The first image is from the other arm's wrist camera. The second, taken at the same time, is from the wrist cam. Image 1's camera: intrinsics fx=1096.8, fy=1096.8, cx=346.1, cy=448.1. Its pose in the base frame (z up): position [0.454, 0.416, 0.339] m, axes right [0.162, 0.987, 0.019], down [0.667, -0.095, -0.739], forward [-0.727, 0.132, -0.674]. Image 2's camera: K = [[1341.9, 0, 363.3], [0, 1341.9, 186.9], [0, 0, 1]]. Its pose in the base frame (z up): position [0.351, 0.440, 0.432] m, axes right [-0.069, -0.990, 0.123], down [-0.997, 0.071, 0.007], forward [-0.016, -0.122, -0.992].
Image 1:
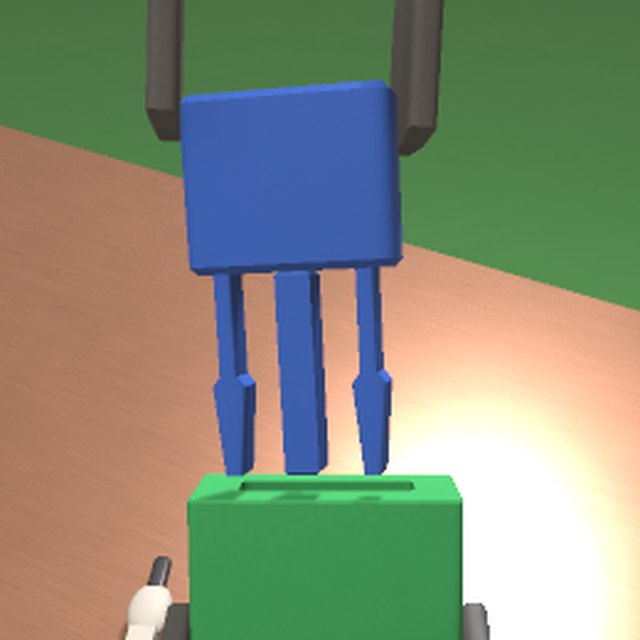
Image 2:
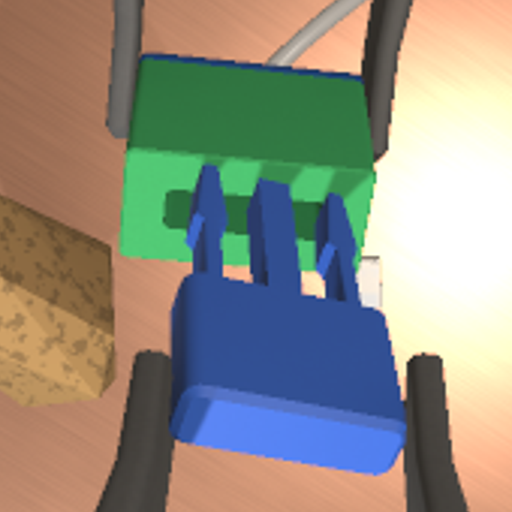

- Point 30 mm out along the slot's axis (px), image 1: (326, 269)
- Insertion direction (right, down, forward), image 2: [-0.07, -0.55, 0.83]
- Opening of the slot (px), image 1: (326, 485)
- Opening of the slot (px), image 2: (246, 215)

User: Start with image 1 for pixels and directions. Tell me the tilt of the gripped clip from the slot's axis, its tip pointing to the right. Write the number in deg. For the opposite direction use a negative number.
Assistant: +3

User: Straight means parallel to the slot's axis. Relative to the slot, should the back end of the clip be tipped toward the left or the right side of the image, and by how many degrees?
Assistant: Toward the right side, 3 degrees
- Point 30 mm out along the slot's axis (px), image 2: (245, 345)
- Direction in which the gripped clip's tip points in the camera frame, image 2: [-0.11, -0.56, 0.82]

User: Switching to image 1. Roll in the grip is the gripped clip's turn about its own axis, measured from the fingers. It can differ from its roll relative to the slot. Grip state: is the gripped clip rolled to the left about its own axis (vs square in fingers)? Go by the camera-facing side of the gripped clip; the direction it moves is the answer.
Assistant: Yes
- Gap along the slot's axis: 3.1 mm

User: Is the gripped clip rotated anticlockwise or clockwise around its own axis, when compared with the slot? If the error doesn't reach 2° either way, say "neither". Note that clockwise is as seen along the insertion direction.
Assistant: Clockwise

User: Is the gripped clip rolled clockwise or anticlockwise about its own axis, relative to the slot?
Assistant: Clockwise
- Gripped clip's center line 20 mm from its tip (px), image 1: (299, 322)
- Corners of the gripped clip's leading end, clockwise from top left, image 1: (225, 476), (238, 468), (388, 466), (381, 475)
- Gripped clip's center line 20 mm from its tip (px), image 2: (276, 281)
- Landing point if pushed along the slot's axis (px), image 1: (307, 494)

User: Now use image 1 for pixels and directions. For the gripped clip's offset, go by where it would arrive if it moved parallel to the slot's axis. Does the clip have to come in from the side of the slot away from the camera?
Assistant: No

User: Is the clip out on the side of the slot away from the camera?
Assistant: No
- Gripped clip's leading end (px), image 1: (307, 471)
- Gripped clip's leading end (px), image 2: (267, 196)
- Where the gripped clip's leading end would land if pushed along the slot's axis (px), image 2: (267, 184)
